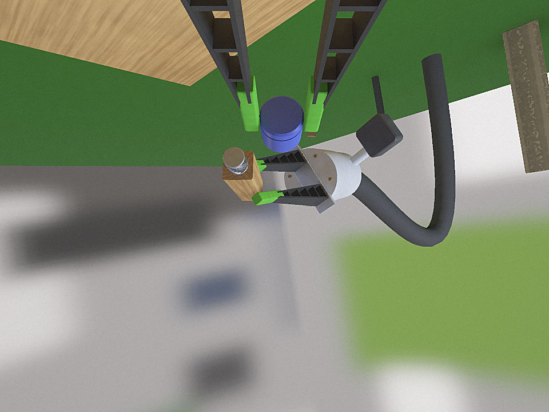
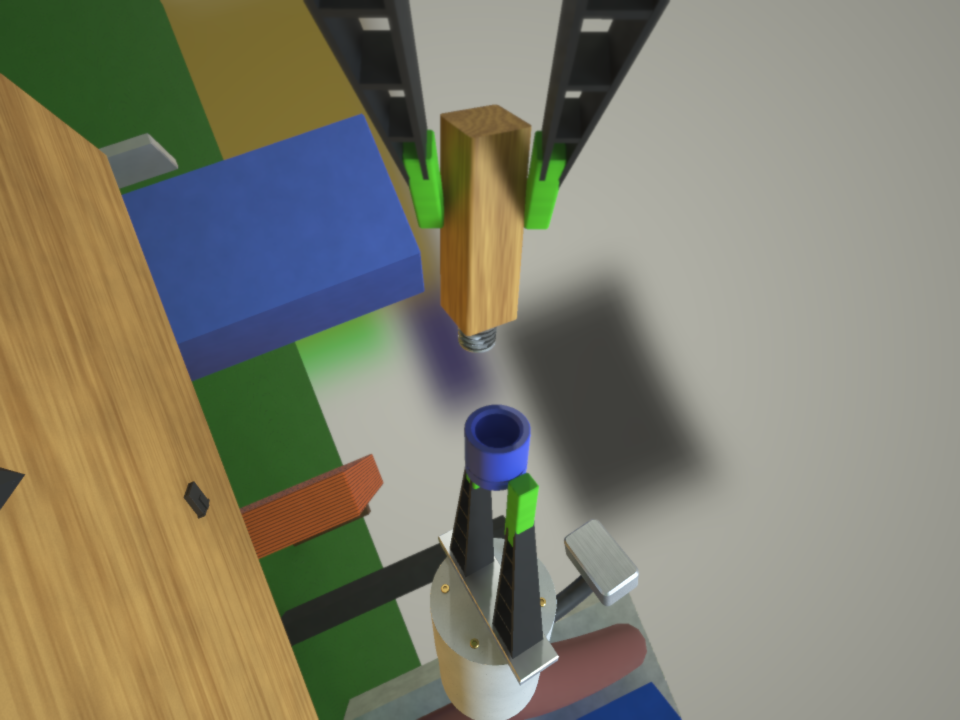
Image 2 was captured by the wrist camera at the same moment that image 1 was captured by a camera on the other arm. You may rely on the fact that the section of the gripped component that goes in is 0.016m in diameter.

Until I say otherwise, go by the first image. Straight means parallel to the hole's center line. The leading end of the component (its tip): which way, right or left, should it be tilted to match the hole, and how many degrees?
Right, 3°
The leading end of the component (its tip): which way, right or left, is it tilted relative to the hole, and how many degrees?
Left, 3°
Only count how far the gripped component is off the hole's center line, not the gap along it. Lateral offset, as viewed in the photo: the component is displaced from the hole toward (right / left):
Left
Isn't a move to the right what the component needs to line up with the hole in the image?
Yes
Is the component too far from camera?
No
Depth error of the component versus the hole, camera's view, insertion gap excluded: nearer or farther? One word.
nearer
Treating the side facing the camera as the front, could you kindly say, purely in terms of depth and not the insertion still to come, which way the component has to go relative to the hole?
Toward the back
